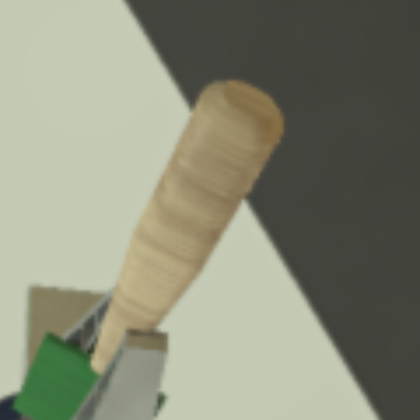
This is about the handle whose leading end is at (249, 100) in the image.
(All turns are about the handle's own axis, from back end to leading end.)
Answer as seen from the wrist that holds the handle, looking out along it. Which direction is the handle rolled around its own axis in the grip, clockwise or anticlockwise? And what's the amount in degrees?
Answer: anticlockwise, 24°
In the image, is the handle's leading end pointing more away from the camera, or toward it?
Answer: toward
